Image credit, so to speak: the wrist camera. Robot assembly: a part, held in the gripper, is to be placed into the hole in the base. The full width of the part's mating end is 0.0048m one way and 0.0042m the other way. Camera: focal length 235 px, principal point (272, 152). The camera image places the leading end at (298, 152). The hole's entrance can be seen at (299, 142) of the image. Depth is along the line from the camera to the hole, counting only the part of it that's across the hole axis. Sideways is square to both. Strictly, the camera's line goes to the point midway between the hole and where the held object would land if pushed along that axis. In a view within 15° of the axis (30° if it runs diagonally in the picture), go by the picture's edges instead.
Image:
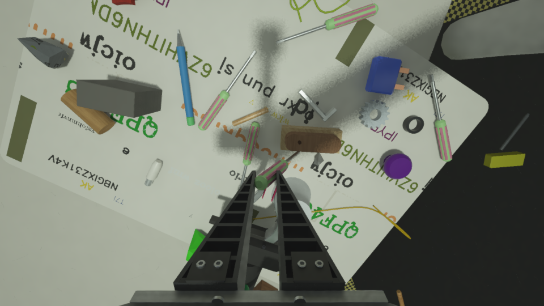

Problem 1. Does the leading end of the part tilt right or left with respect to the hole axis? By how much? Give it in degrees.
Right, 17°

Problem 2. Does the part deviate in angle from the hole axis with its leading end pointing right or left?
Right

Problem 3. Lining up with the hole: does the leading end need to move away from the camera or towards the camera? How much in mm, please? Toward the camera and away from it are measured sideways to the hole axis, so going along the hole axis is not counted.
Towards, 12 mm

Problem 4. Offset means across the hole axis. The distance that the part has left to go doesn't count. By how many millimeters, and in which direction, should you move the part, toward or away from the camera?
12 mm toward the camera

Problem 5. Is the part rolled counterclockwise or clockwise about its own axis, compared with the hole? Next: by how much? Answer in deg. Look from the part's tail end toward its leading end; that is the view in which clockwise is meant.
Can't tell exactly from this view: somewhere between 8° clockwise and 60° counterclockwise. I'd look again from closer, or from another side.

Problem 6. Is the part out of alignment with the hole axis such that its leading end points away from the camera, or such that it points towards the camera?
Away
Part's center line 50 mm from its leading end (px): (288, 160)
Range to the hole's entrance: 32.2 cm
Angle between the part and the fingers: 23°
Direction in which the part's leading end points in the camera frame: [0.35, -0.20, 0.91]
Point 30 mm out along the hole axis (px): (302, 148)

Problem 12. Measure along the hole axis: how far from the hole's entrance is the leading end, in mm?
Unclear from this far: probably 0 to 6 mm. A closer look would help.
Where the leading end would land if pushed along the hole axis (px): (298, 151)
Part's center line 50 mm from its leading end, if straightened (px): (303, 164)
